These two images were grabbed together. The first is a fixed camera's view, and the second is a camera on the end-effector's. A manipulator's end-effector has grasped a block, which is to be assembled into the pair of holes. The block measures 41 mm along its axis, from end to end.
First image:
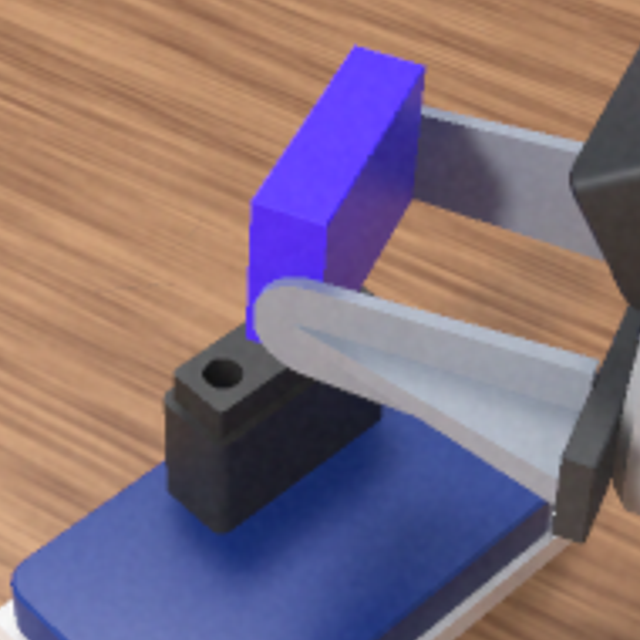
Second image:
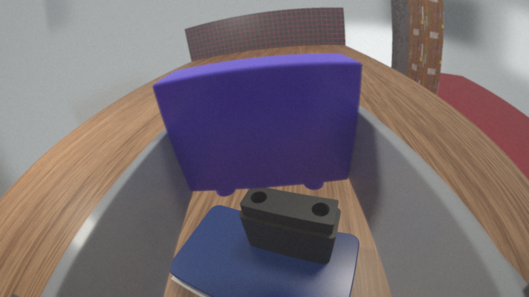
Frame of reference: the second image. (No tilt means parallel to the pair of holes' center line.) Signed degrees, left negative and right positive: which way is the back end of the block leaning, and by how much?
+1.8°

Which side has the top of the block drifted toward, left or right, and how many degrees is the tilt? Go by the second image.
Right, 1.8°

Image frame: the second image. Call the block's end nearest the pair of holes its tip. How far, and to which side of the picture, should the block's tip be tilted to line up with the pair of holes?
1.8° to the right

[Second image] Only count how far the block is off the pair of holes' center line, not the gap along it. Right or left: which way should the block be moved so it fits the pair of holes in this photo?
right

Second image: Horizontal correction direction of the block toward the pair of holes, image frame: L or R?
R

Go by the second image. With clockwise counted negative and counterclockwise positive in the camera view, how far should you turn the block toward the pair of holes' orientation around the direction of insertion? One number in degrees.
-22.9°

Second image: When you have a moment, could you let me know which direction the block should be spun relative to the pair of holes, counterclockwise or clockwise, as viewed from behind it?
Clockwise

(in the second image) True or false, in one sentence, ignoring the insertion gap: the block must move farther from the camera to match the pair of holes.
True, it must move farther from the camera.

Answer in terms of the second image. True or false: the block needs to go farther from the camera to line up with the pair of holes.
True
